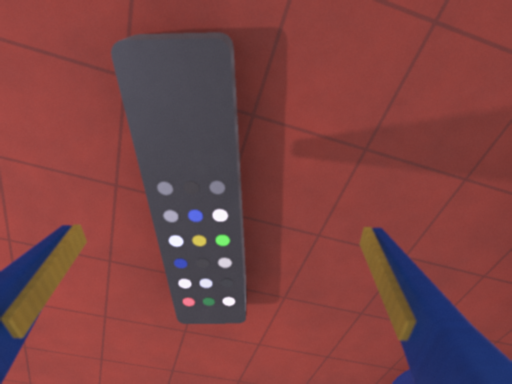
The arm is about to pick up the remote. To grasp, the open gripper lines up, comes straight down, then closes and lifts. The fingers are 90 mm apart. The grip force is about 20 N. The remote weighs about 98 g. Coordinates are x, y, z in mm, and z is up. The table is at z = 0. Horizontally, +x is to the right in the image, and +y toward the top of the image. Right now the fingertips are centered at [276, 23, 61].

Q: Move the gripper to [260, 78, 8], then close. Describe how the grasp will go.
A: It slips out as the fingers close.

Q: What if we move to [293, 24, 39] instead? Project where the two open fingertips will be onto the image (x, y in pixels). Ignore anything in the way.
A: [153, 194] and [388, 196]

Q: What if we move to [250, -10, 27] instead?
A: [82, 238] and [272, 240]

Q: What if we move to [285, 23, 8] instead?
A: [156, 158] and [348, 160]
